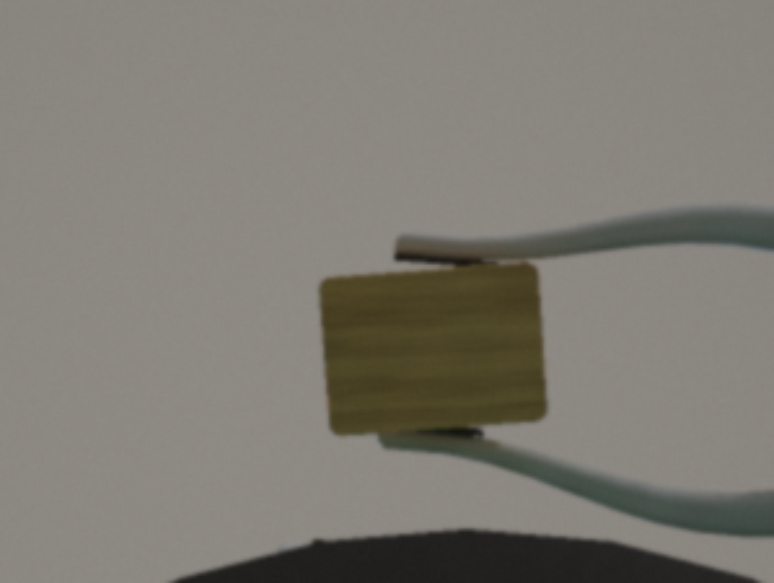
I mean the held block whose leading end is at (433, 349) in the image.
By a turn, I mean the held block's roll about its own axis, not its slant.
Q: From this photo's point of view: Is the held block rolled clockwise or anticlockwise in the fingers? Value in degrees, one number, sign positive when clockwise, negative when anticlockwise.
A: -9
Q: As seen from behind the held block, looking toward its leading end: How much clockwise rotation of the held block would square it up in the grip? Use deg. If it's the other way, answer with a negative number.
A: -9
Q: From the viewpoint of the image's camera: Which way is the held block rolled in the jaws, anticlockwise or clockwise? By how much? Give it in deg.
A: 9° anticlockwise
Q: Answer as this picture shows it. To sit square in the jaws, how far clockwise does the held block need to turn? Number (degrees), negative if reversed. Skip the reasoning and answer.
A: 9
